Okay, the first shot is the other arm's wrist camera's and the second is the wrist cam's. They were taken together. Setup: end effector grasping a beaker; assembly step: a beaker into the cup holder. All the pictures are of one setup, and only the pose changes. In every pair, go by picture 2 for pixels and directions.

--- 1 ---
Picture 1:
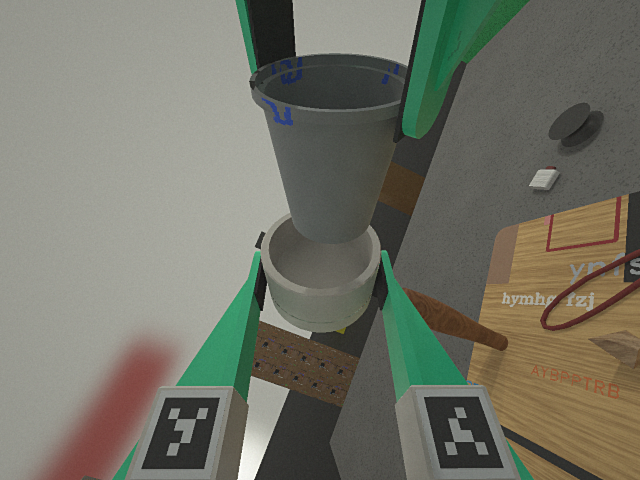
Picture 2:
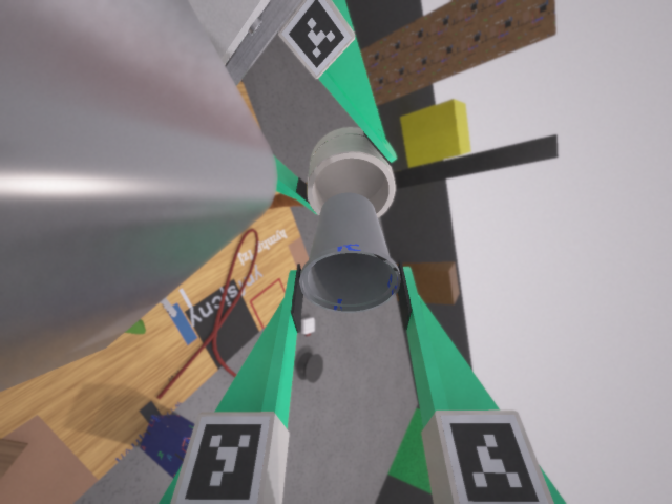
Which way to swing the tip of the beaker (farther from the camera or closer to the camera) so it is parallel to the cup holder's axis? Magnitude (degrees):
0°
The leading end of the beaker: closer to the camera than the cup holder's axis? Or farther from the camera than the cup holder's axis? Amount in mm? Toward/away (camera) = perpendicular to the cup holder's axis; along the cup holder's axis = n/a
2.8 mm farther
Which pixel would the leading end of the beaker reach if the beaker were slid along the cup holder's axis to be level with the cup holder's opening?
(347, 199)

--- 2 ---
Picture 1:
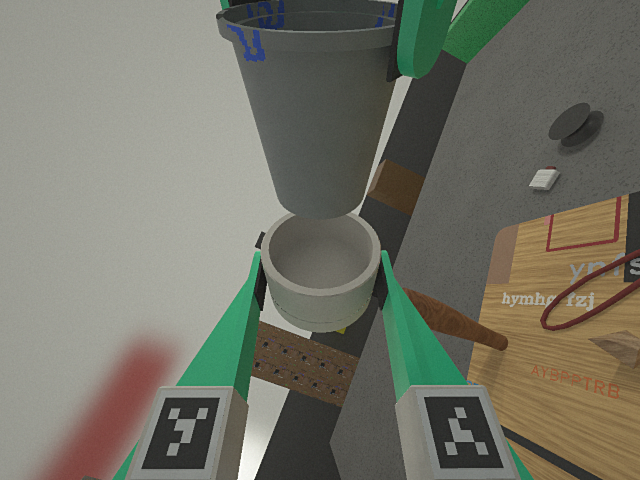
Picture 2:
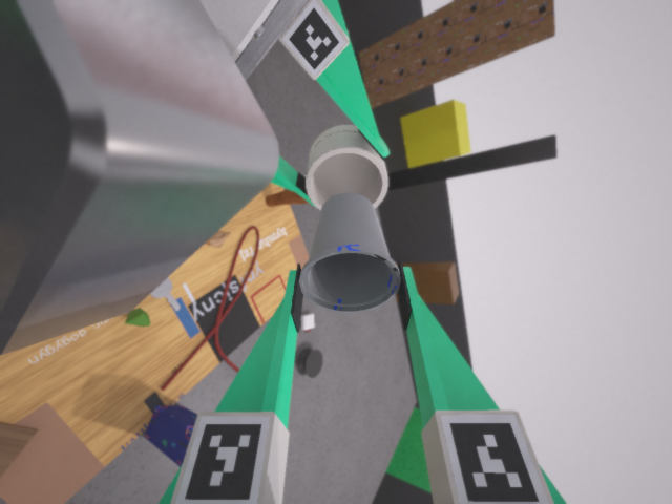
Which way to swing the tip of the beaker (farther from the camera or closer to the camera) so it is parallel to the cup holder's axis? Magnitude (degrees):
0°
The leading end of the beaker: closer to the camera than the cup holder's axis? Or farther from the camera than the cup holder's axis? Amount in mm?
0.0 mm
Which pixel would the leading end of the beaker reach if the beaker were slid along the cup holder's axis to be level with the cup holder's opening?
(346, 186)
